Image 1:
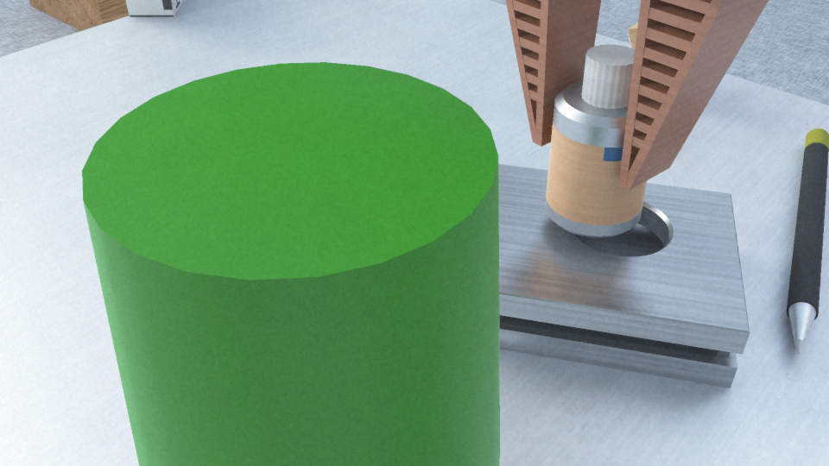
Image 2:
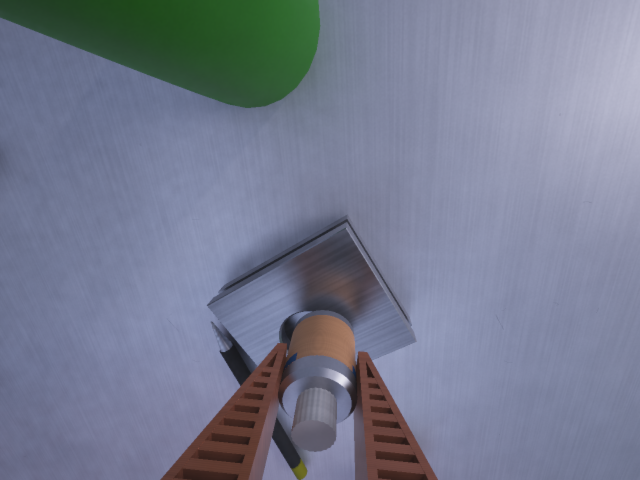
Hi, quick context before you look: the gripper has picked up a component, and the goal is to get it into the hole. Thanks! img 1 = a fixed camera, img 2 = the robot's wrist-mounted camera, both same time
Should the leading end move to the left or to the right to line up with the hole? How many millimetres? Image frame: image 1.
Right, 8 mm
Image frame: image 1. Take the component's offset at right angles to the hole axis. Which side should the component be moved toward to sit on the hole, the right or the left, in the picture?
right
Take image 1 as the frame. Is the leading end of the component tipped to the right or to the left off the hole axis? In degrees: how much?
Right, 2°
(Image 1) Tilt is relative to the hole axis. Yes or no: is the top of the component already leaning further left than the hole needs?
yes
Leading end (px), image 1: [591, 214]
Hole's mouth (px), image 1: [620, 224]
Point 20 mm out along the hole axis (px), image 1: [631, 166]
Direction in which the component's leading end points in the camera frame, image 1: [0.01, 0.81, 0.59]
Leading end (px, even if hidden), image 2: [324, 333]
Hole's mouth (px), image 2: [310, 338]
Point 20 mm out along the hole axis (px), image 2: [303, 369]
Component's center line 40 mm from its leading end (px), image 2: [316, 408]
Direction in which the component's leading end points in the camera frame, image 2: [0.05, -0.37, 0.93]
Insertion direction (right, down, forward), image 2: [0.08, -0.36, 0.93]
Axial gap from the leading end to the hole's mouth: 3 mm
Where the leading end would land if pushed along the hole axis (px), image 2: [324, 329]
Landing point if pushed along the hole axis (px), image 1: [590, 222]
